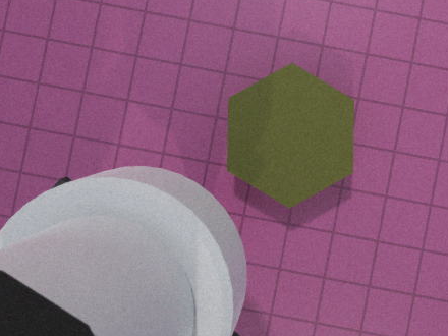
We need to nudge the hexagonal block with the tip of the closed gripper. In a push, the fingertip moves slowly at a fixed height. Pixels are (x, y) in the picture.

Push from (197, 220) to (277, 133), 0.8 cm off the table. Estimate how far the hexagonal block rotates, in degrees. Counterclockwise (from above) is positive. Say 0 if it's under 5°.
-16
